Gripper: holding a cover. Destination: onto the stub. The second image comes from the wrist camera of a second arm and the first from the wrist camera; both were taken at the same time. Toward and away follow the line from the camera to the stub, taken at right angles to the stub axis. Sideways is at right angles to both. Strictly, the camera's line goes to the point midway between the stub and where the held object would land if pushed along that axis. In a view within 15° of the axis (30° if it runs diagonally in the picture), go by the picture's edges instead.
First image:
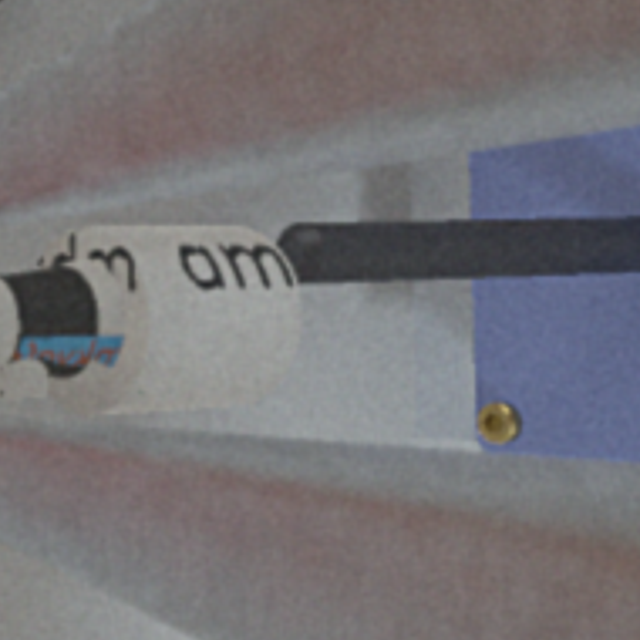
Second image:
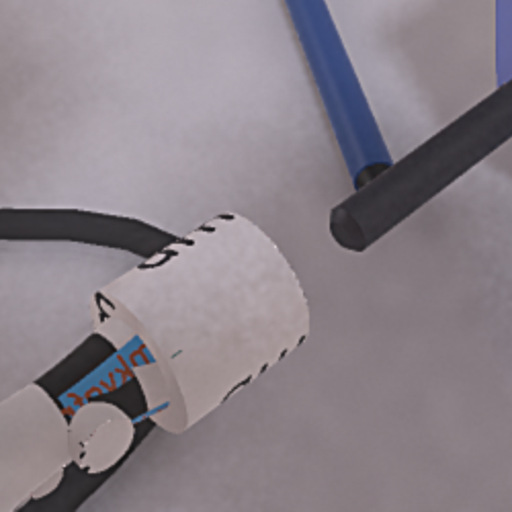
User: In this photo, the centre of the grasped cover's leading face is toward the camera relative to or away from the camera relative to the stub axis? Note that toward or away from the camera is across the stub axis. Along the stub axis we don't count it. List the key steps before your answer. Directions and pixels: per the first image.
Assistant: The first image: leading end at (230, 316), stub at (288, 254)
The second image: leading end at (260, 277), stub at (340, 235)
Let g be the gap along the axis, d the offset away from the first image's camera, and s the offset downward in the first image
s ≈ 6.8 mm
In the first image it looks 5.5 mm out along the axis: 0.72 g + 0.69 d - 0.02 s = 5.5
In the second image it looks -1.7 mm across the axis (down is positive): 0.59 d + 0.8 s = -1.7
Solving: g = 19.4 mm, d = -12.1 mm
Answer: Toward

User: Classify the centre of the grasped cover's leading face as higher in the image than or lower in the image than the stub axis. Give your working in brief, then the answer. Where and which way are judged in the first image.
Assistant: Leading end at (230, 316), stub at (288, 254)
Gap along the axis ≈ 19.5 mm
Pushed straight on, it lands at (373, 310)
Its miss has a component of 58.7 px down in the image
Scale that way ≈ 8.61 px/mm
Offset = 58.7 / 8.61 = 6.8 mm
Answer: Lower
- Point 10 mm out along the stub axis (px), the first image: (219, 256)
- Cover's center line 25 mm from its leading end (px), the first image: (33, 322)
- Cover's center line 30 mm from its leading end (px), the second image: (56, 418)
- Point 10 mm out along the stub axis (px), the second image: (289, 273)
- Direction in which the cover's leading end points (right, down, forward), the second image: [0.70, -0.41, 0.59]
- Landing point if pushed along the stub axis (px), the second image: (369, 197)
